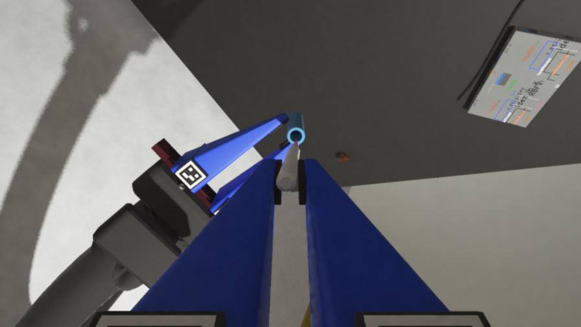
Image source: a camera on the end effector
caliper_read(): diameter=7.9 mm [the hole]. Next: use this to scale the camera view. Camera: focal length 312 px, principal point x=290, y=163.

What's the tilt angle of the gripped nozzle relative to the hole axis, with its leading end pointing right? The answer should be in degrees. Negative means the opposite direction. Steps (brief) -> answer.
Leading end at x=296, y=140
50 mm back along its center line: x=293, y=152
If it were straight, that would be at x=297, y=173
The difference has a component of 3.4 px left
At about 2.24 px/mm, that's 3.4 / 2.24 = 1.5 mm
Its tail end leans asin(1.5 / 50) = 2° that way, so its leading end points right
Answer: 2

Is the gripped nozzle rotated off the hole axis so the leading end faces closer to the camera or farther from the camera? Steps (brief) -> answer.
If it were straight, the gripped nozzle would be seen about 17° from end-on
It's seen about 6° from end-on
Its tail end leans 17 - 6 = 11° closer to the camera, so its leading end points farther from the camera
Answer: farther

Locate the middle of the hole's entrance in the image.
x=295, y=136

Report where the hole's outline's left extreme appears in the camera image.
x=289, y=136

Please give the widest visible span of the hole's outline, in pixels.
13

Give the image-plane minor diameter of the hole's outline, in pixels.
12

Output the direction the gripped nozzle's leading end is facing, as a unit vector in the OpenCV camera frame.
[0.05, -0.18, 0.98]

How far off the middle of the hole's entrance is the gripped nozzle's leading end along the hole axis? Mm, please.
10.5 mm

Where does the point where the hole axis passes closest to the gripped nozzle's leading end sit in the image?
x=296, y=141

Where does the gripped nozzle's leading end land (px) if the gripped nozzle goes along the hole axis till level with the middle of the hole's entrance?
x=296, y=135

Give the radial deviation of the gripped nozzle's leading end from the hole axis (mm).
0.3
